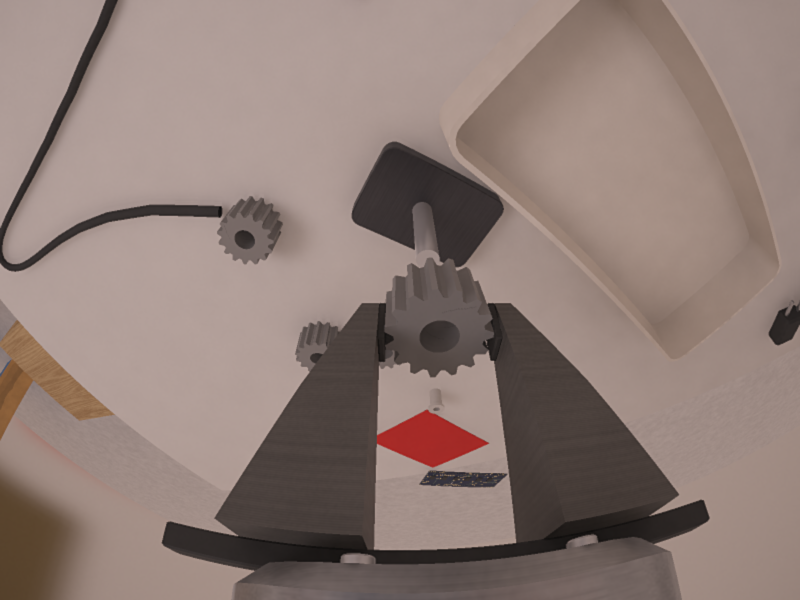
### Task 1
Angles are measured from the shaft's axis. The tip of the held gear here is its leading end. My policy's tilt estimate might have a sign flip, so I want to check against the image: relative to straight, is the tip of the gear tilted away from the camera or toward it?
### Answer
The tip is tilted away from the camera.
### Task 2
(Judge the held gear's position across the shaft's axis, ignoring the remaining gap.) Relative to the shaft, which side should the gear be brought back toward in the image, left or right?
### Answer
Left
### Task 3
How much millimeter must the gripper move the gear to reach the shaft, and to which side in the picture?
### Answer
0.7 mm to the left
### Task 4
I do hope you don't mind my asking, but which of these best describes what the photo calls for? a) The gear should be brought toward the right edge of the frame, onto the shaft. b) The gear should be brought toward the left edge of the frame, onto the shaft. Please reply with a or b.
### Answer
b
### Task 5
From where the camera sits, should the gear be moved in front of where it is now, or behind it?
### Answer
behind
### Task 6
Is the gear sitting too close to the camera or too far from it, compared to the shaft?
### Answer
Too close
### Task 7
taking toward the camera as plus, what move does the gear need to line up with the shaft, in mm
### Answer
-4.9 mm
